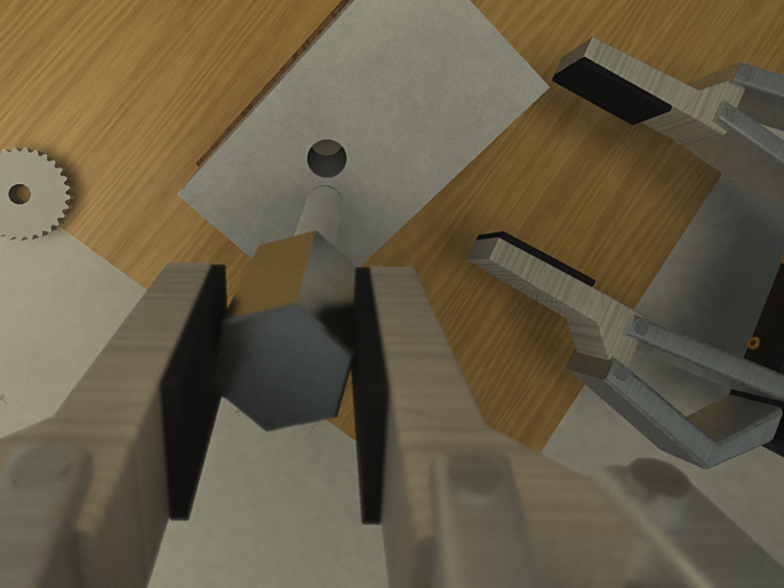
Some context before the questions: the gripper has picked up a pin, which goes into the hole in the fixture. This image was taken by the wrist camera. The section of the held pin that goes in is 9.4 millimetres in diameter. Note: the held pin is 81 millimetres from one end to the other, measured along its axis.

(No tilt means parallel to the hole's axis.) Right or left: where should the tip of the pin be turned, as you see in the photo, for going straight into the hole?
left

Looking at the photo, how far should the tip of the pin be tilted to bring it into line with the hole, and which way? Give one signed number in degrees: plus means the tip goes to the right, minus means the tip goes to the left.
-4°

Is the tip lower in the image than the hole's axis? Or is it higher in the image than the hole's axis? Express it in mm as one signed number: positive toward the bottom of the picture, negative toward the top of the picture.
5.3

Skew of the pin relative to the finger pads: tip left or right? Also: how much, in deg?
Right, 4°
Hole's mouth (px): (326, 158)
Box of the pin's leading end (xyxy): [307, 185, 342, 218]
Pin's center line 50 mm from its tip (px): (304, 280)
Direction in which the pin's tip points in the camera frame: [0.08, -0.32, 0.94]
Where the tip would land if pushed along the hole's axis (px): (324, 175)
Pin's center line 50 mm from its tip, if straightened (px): (324, 281)
